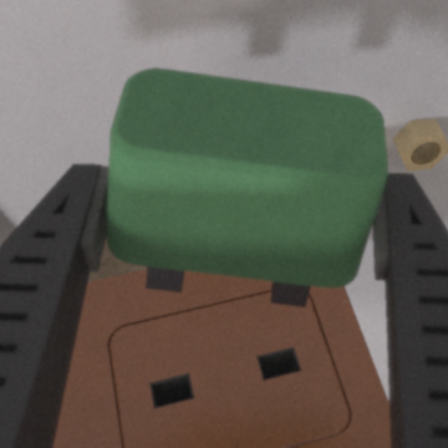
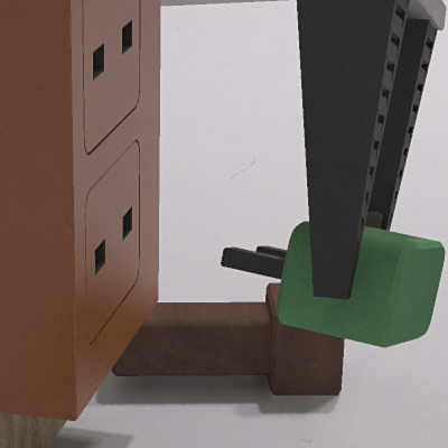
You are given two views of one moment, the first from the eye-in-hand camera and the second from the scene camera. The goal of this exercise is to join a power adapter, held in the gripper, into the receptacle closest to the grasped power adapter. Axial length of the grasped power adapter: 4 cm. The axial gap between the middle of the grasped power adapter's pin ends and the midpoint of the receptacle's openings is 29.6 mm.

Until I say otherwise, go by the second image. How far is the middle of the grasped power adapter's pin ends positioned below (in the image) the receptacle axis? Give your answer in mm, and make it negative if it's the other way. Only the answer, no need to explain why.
+1
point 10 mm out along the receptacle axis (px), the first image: [223, 350]
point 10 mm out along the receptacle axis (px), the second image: [157, 244]
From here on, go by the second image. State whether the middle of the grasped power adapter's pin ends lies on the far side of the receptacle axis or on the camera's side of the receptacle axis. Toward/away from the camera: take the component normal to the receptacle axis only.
camera's side
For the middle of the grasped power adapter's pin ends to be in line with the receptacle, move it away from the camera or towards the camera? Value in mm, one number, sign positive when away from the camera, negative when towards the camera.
+2
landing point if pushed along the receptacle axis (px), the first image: [234, 374]
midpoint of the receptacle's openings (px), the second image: [114, 239]
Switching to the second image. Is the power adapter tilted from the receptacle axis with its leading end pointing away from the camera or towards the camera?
away
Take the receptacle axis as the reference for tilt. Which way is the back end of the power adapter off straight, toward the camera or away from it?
Toward the camera, by 8°.
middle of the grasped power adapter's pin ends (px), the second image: [243, 255]
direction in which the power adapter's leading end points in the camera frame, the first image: [-0.16, 0.78, 0.61]
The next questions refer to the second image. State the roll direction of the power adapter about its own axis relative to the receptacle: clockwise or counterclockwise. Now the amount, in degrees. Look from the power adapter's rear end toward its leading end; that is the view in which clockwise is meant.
clockwise, 18°
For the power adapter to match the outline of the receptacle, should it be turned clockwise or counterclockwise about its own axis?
counterclockwise
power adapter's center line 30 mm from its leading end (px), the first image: [247, 166]
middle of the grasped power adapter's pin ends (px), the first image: [226, 291]
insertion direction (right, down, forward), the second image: [-0.97, -0.12, 0.21]
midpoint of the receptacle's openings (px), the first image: [226, 376]
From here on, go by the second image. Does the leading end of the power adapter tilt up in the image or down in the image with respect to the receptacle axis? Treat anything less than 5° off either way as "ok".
up
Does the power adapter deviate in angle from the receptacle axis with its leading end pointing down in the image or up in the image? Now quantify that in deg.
up, 7°
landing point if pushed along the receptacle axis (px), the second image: [112, 242]
